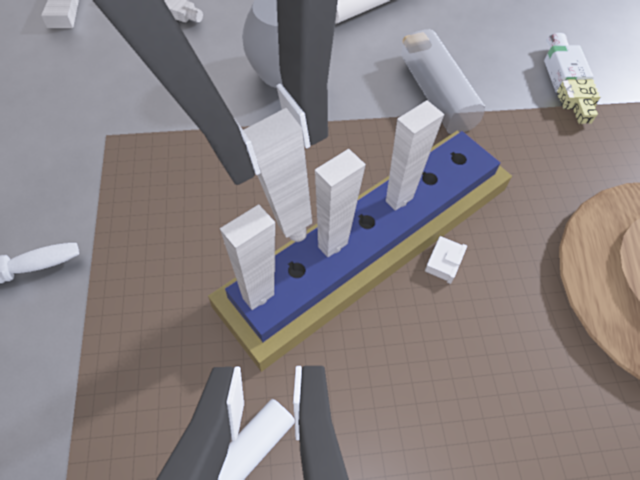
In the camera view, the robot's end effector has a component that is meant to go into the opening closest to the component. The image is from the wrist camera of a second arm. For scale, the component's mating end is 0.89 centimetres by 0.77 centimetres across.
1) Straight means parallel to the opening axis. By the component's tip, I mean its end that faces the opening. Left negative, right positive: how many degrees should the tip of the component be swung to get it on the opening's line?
-7°
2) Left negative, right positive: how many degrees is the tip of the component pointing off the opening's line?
7°
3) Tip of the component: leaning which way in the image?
Right
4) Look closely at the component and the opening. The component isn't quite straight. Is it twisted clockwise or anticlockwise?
clockwise
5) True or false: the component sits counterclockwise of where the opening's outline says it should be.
False.
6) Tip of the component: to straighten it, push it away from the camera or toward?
Toward
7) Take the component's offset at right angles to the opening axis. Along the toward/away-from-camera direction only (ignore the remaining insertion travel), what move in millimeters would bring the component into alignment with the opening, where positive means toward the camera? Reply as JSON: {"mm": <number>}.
{"mm": 1.4}
